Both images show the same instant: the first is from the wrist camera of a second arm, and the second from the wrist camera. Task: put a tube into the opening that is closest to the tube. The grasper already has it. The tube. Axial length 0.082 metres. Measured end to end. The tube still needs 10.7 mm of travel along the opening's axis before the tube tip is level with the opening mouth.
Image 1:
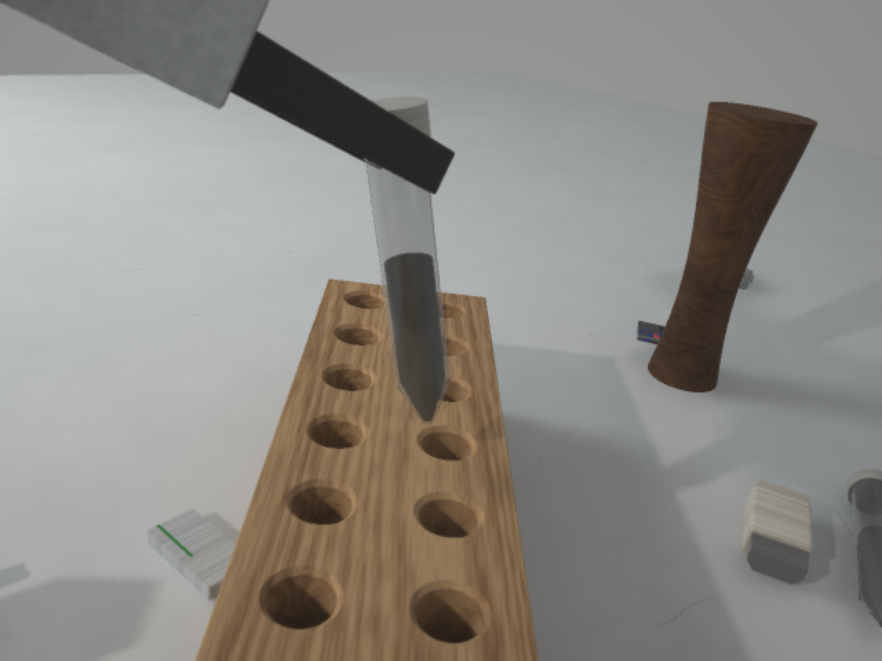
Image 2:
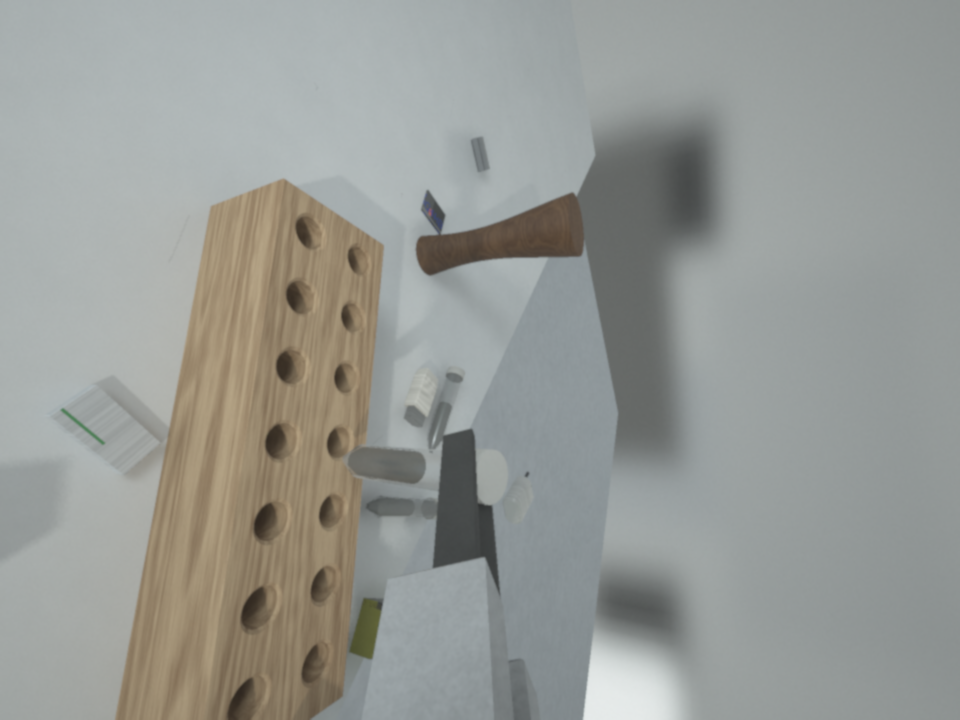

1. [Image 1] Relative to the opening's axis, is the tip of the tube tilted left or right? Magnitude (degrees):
right, 13 degrees
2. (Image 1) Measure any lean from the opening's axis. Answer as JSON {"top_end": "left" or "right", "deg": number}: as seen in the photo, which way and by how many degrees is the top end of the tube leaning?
{"top_end": "left", "deg": 13}
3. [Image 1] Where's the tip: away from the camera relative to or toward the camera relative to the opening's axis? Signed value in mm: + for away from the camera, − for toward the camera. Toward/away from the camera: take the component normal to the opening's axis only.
-7.5
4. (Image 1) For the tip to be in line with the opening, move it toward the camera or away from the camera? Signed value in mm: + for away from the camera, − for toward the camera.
7.5
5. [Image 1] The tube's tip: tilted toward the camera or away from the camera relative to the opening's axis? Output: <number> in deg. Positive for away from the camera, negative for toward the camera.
2
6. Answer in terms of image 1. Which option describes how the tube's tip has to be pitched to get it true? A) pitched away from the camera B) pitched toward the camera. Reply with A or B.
B
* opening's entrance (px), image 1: [447, 442]
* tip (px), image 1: [427, 421]
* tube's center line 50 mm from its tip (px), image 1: [406, 243]
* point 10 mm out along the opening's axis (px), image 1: [452, 412]
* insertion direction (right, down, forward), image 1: [-0.13, 0.89, 0.43]
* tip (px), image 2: [345, 459]
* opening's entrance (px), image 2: [341, 442]
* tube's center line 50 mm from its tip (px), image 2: [422, 468]
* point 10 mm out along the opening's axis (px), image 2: [357, 443]
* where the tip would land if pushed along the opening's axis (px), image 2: [328, 457]
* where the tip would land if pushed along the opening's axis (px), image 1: [422, 454]
